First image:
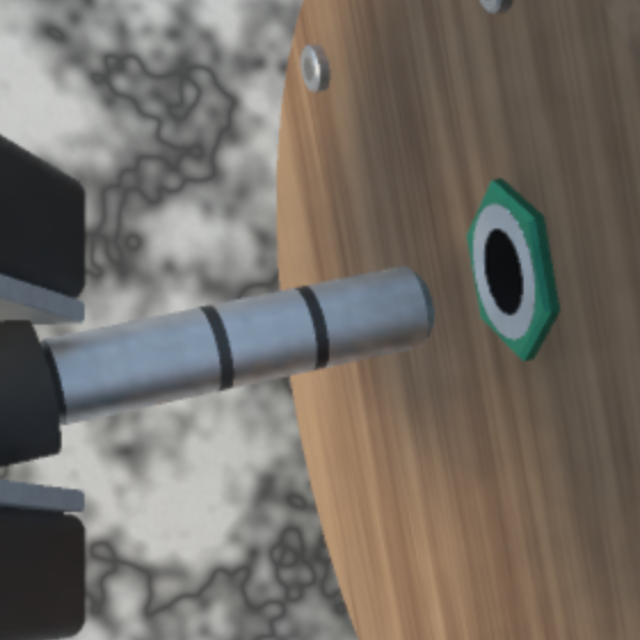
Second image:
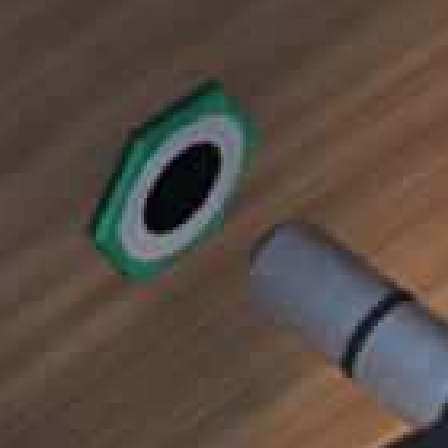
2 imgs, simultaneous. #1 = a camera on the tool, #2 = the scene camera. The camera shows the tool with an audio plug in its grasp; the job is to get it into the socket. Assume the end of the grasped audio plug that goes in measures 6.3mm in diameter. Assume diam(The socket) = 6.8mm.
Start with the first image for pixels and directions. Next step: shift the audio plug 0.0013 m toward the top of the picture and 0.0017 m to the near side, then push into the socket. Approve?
No. Swing the audio plug's rear end 2.8° to the near side, pivoting on its tip. Then make that move, and push it straight in.
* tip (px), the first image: (423, 304)
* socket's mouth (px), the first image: (503, 272)
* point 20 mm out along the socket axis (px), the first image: (262, 315)
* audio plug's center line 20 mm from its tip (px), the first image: (174, 356)
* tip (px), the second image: (269, 252)
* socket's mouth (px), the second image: (181, 188)
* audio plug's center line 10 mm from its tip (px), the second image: (389, 343)
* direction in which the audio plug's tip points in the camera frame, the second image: [-0.69, -0.56, 0.46]
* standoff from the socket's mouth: 0.0065 m
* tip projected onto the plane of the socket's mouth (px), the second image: (196, 197)
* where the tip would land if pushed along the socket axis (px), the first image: (497, 290)
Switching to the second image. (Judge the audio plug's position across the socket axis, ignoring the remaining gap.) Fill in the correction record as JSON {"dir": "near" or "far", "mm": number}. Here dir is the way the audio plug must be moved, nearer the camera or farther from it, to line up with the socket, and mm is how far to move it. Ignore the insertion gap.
{"dir": "near", "mm": 2.2}
